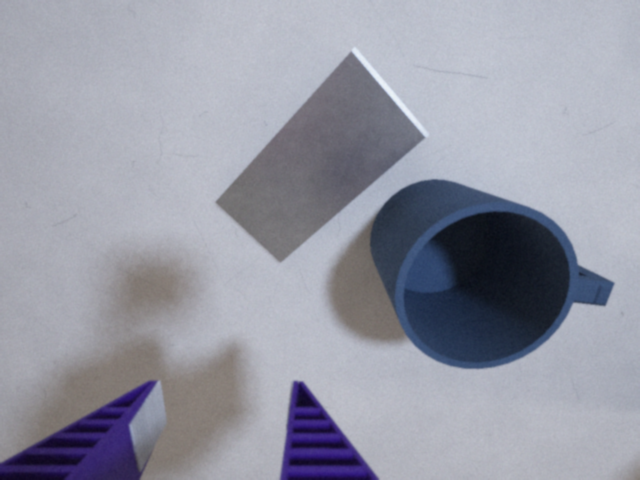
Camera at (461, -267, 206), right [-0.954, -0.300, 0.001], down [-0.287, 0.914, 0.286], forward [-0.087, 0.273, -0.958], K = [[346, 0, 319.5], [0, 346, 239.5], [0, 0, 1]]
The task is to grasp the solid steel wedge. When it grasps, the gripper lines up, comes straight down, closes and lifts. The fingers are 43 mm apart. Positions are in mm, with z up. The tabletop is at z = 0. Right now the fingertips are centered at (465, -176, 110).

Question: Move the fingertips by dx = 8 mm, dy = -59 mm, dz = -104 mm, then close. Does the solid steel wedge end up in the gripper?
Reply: No

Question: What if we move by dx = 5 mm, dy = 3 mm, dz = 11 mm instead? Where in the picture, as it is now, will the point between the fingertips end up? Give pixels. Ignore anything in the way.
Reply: (199, 432)

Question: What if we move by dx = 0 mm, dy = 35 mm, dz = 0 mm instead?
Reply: (205, 478)

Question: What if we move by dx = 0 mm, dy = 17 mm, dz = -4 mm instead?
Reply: (219, 431)

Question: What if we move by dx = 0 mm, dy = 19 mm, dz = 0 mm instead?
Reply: (215, 443)

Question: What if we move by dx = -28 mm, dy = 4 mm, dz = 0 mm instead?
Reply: (302, 431)

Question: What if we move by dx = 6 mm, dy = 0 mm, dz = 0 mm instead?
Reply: (210, 397)

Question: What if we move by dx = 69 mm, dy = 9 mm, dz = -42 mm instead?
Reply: (95, 311)

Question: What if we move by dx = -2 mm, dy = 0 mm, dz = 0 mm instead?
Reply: (232, 403)
